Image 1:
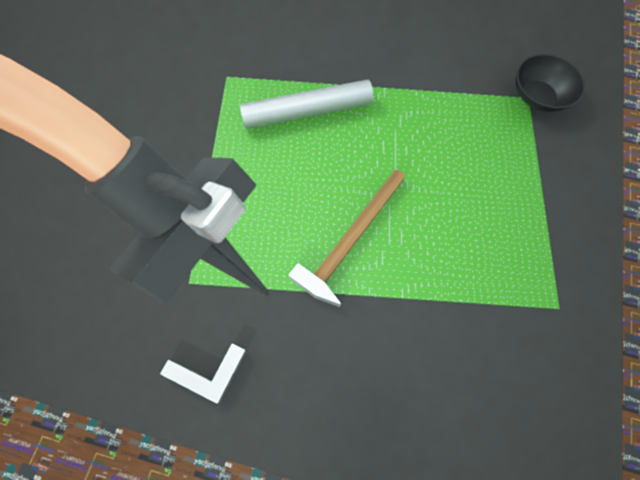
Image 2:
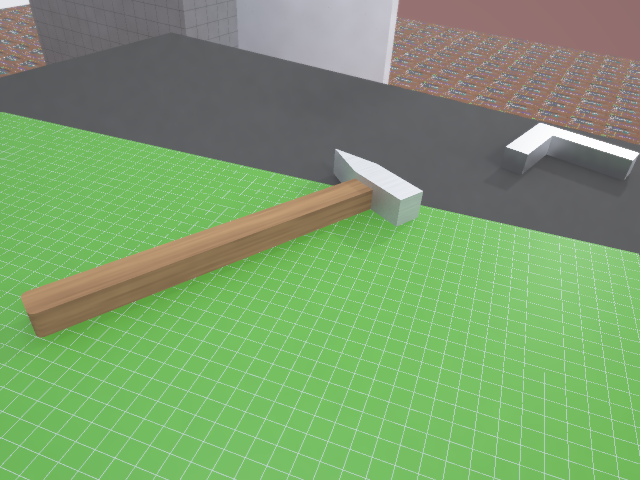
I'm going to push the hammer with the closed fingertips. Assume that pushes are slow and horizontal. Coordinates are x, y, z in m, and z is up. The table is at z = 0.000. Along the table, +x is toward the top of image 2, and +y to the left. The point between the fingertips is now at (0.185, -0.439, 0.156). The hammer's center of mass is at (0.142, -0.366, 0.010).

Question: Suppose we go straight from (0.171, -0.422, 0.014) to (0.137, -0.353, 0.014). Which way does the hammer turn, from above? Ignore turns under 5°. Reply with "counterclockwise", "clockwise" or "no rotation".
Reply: no rotation
